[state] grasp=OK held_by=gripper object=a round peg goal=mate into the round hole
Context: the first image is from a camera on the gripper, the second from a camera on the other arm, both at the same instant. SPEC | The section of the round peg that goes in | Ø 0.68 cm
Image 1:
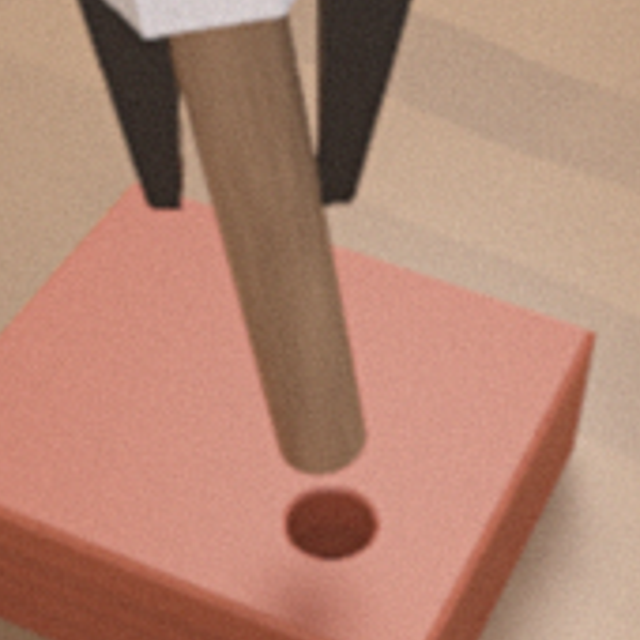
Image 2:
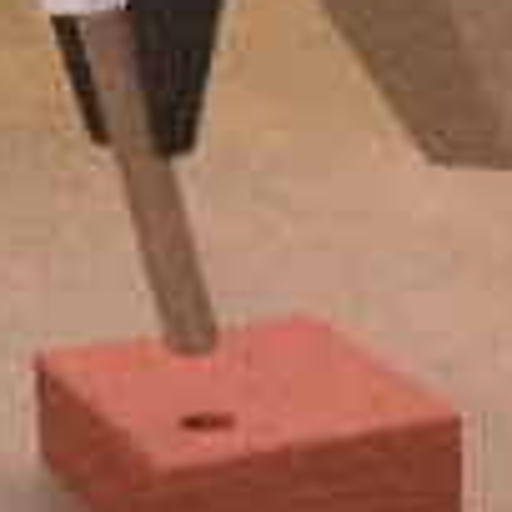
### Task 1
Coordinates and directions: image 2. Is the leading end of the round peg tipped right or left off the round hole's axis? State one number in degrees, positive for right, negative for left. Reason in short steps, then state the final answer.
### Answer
Leading end at [196, 349]
30 mm back along its center line: [136, 131]
If it were straight, that would be at [184, 126]
The difference has a component of 48.6 px left
At about 8.34 px/mm, that's 48.6 / 8.34 = 5.8 mm
Its back end leans asin(5.8 / 30) = 11° that way, so its leading end points right
Final answer: 11

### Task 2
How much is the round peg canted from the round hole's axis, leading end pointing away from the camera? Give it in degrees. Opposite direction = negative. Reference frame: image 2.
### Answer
0
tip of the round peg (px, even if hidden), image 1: [323, 442]
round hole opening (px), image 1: [330, 522]
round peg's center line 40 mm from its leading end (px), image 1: [232, 47]
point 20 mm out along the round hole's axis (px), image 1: [335, 345]
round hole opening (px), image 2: [206, 421]
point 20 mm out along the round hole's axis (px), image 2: [199, 278]
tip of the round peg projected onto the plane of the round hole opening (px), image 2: [199, 421]
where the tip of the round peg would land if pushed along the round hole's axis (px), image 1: [321, 527]
